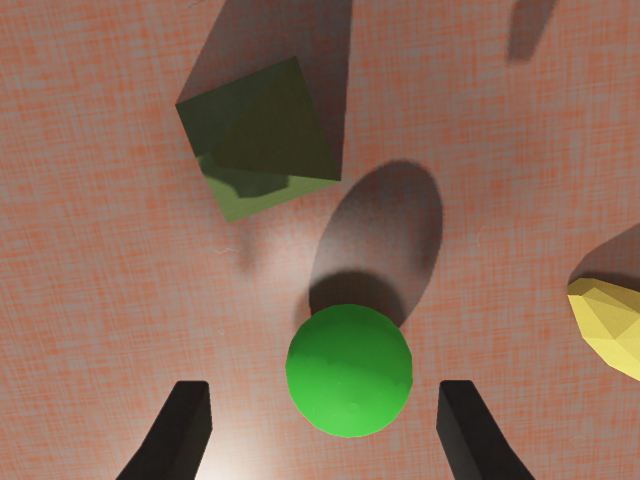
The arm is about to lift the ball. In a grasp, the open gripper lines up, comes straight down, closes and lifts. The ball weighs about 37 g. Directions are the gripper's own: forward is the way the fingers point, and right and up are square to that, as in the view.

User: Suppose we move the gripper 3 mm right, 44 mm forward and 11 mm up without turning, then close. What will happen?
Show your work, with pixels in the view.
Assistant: Open fingertips: [247, 304] and [416, 304]
Their height above the table: 27 mm
Way in: clear.
The fingers overlap it by 9 mm from their tips.
They only catch its edge, so the first finger pushes it aside.
Answer: A finger catches its edge, and pushes it aside.

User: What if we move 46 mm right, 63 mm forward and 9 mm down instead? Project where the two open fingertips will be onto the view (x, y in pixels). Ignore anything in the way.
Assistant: [358, 328] and [505, 327]

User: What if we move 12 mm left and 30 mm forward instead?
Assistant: [196, 350] and [378, 350]

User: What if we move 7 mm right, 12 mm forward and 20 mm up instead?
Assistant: [240, 319] and [456, 318]

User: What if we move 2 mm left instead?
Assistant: [205, 405] and [430, 405]

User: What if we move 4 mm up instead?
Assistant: [210, 392] and [438, 391]

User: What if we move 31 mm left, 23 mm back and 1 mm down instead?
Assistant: [49, 476] and [325, 476]
